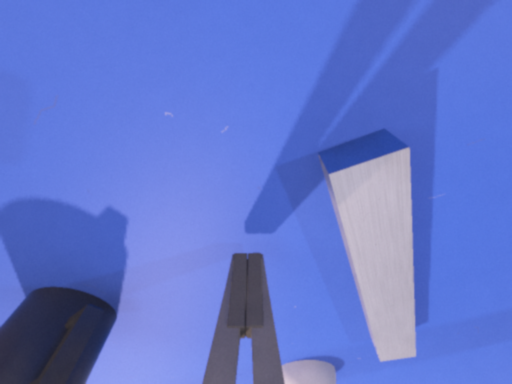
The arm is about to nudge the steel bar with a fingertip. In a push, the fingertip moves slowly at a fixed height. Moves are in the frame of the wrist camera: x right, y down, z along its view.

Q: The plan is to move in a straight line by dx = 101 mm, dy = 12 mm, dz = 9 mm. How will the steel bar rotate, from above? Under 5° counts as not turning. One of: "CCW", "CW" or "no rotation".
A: CW

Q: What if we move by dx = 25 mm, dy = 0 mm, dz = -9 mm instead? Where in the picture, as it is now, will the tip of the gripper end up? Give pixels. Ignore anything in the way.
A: [290, 263]

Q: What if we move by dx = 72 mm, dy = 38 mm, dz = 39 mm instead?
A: [341, 292]

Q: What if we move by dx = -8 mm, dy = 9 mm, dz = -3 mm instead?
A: [234, 274]

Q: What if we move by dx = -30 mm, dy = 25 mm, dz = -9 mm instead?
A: [194, 307]
